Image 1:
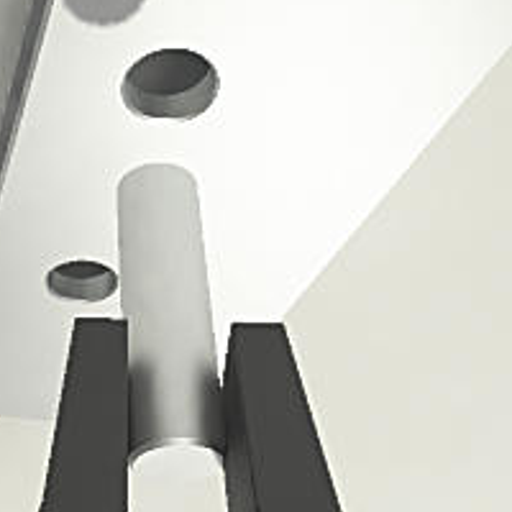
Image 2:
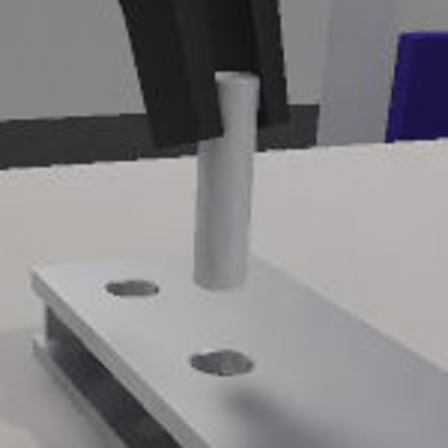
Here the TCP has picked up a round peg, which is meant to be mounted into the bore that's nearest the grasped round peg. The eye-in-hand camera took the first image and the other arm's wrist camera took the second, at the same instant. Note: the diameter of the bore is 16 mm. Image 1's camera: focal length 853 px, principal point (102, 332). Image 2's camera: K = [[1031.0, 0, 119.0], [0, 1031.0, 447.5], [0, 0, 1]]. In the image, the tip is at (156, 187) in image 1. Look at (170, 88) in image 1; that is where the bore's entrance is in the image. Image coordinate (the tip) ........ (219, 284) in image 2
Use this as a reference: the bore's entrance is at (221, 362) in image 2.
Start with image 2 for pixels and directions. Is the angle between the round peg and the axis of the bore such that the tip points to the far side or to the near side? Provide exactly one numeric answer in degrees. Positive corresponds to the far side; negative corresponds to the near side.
-1
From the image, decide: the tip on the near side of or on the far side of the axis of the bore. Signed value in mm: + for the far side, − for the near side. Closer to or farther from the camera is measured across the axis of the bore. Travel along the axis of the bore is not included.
-3.1
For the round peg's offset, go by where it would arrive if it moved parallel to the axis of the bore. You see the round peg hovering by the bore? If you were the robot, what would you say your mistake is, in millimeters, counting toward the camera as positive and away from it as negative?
+3.1 mm
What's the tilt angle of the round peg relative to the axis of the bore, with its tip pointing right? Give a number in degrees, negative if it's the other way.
+1
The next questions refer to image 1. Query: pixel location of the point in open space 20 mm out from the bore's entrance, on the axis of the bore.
(178, 174)
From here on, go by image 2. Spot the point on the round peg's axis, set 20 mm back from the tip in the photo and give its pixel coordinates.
(223, 202)
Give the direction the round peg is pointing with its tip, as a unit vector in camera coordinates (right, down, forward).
[0.00, 0.89, 0.46]
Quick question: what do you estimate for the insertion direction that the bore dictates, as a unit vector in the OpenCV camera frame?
[-0.02, 0.88, 0.47]
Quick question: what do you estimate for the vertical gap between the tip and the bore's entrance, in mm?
22.0
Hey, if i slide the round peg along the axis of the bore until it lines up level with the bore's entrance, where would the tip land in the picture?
(213, 366)
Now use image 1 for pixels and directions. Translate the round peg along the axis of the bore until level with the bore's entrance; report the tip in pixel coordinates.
(149, 92)
